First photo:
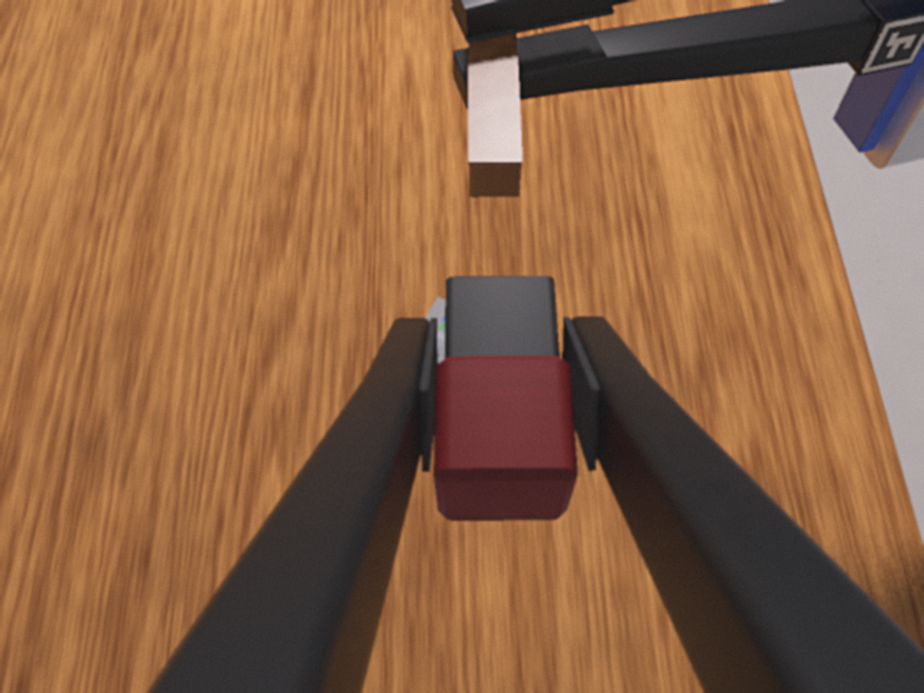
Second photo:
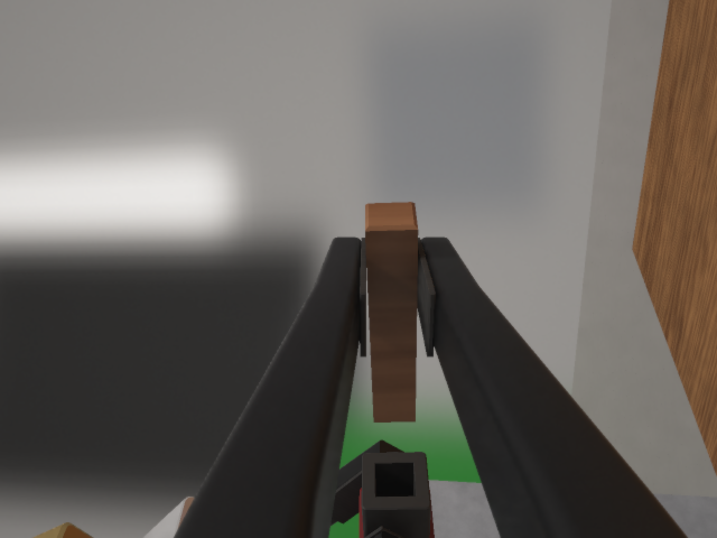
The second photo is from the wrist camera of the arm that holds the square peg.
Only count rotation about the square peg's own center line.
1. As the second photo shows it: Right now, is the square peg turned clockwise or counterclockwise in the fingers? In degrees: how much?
0°
